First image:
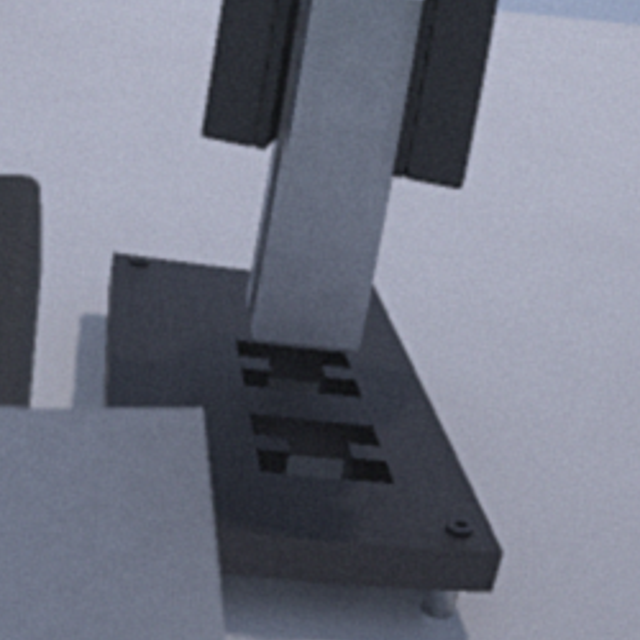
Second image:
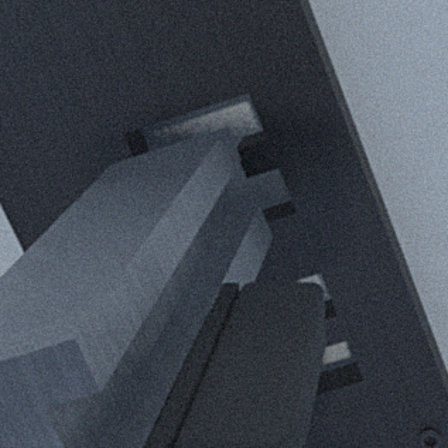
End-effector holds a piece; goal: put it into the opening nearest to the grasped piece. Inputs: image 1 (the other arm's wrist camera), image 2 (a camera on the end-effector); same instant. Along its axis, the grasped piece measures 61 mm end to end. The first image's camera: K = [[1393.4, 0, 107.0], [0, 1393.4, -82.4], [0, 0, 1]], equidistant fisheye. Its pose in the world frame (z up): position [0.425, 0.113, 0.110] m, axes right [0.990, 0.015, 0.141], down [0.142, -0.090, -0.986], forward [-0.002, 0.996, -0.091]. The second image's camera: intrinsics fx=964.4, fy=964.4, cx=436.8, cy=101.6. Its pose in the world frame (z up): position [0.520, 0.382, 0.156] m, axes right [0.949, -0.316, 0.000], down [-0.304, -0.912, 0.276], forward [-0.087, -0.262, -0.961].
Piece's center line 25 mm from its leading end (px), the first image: [325, 190]
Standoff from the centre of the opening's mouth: 8.7 mm
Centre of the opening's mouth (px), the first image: [297, 368]
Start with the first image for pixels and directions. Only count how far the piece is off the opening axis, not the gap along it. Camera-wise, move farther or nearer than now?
Farther
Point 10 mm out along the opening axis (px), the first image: [307, 317]
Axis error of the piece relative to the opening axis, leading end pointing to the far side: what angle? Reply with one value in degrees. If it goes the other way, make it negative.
0
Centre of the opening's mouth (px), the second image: [210, 174]
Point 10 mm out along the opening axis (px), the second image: [195, 197]
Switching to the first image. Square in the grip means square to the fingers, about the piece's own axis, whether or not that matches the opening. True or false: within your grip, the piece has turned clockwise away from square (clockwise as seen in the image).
False
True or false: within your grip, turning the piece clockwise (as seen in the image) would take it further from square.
False
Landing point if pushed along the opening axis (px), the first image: [291, 369]
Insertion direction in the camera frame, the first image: [-0.14, 0.99, 0.09]
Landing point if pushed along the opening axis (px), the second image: [206, 180]
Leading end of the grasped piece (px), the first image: [300, 325]
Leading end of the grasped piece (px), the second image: [193, 200]
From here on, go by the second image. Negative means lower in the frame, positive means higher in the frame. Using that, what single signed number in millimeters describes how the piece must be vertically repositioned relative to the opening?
+1.0 mm
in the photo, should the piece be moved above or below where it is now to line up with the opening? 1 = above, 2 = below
1
